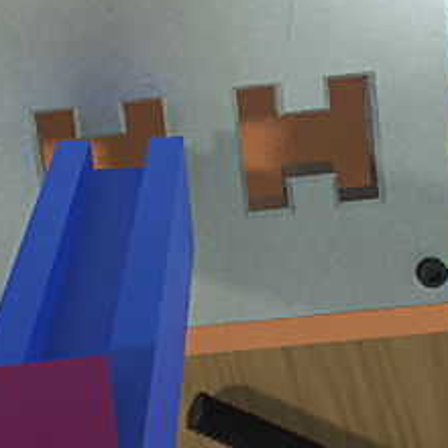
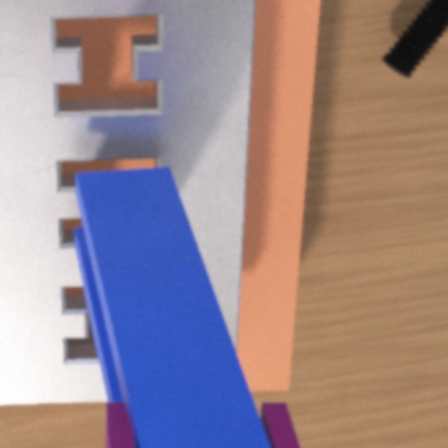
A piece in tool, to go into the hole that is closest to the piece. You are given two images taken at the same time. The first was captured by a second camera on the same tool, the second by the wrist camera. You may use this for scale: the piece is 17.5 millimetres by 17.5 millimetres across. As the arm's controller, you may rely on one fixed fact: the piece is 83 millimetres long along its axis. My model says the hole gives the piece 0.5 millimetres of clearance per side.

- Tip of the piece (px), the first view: (126, 195)
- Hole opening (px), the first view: (105, 169)
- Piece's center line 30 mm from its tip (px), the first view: (99, 320)
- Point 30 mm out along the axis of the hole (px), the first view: (103, 256)
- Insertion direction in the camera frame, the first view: [0.08, -0.21, 0.97]
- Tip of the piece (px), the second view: (121, 207)
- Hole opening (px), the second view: (109, 204)
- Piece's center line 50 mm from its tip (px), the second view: (177, 407)
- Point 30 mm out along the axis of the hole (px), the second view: (117, 292)
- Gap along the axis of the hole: 6 mm
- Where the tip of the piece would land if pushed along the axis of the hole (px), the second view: (119, 191)
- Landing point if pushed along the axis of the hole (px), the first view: (126, 179)

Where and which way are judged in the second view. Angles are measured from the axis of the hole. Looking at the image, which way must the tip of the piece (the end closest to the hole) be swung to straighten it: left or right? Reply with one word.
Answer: right

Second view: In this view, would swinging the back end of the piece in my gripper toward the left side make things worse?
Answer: No

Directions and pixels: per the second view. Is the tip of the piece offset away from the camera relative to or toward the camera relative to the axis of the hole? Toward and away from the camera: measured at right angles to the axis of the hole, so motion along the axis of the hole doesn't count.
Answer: Toward

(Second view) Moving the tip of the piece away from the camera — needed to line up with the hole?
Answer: Yes

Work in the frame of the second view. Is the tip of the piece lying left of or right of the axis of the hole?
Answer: Right

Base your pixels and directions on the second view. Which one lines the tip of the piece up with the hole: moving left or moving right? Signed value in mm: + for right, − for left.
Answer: -2

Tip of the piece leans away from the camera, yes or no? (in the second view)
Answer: No

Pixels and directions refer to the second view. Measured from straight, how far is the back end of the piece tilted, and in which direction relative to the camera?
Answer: 8°, away from the camera

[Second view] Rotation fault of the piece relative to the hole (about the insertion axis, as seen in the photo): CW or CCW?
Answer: CW

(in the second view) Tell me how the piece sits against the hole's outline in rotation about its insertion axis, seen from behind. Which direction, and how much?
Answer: Clockwise, 2 degrees

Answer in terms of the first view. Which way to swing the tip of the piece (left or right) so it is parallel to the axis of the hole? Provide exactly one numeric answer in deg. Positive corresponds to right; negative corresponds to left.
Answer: -6

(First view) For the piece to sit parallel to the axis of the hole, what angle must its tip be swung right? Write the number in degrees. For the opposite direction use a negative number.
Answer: -6
